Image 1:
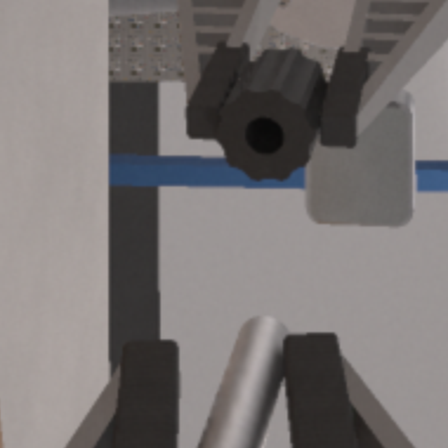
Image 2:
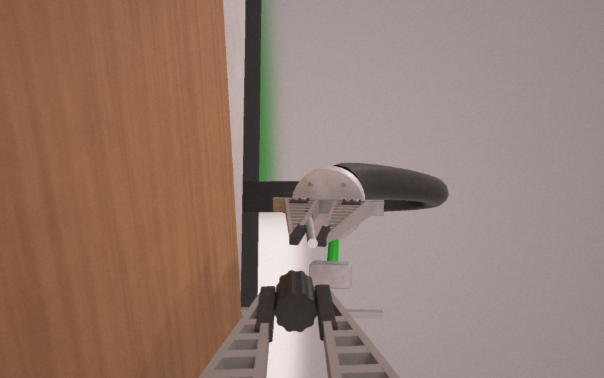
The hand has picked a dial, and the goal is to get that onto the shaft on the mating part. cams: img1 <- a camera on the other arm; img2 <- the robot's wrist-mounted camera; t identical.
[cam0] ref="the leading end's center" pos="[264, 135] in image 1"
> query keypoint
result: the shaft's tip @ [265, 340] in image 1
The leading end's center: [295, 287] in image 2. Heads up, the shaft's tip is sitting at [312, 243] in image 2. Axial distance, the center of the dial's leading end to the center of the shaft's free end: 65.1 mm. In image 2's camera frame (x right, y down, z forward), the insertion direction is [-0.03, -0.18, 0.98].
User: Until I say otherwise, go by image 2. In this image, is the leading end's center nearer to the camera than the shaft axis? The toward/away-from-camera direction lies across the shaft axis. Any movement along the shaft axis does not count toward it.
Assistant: yes
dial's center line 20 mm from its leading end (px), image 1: [283, 94]
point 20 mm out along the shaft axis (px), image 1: [291, 260]
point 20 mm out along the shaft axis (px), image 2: [314, 254]
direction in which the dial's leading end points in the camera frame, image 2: [-0.03, -0.18, 0.98]
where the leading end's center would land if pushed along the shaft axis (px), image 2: [294, 241]
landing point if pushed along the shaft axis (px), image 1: [171, 341]
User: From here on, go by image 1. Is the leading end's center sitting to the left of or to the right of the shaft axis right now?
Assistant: left
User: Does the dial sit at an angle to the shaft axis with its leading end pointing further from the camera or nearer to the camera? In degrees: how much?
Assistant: 0.0 degrees
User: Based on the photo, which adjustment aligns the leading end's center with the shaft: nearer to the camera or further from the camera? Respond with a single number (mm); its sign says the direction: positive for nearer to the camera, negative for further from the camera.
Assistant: +6
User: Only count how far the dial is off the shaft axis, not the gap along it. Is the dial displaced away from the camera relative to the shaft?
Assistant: Yes
